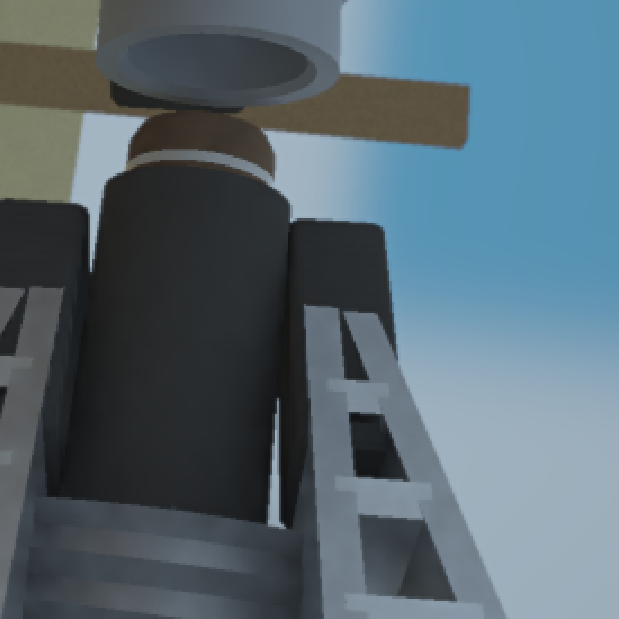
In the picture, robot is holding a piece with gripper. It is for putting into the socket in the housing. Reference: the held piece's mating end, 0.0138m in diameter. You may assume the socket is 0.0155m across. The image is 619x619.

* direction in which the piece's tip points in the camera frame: [0.12, -0.90, 0.41]
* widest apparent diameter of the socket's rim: 181 px
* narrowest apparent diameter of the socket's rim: 60 px
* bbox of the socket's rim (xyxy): [126, 36, 307, 97]
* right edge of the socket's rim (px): (307, 74)
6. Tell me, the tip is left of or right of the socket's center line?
left
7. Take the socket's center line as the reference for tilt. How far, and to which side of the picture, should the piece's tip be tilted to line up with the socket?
2.6° to the left
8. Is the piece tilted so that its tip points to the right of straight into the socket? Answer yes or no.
yes
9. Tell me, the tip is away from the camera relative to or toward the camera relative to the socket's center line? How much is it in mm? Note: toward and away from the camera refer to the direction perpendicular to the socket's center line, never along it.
away, 11.0 mm
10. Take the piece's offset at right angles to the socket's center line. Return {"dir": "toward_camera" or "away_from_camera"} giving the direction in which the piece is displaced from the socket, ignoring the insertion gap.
{"dir": "away_from_camera"}
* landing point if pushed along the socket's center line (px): (205, 107)
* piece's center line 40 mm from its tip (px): (152, 600)
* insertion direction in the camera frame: [0.07, -0.95, 0.31]
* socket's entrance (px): (216, 69)
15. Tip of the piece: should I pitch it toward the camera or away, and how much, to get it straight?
Toward, 6.8°
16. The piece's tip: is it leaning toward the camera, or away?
away
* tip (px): (203, 137)
